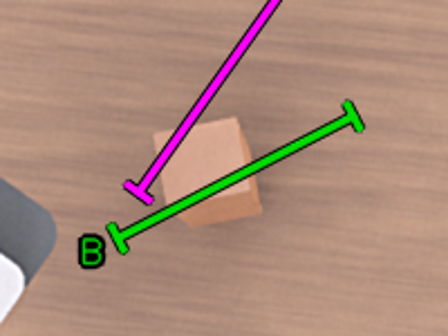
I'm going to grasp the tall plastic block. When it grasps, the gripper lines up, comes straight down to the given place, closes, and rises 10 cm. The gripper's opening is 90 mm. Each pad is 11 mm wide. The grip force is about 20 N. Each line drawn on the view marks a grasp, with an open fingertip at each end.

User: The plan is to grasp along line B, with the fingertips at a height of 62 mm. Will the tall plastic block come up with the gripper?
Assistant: Yes.
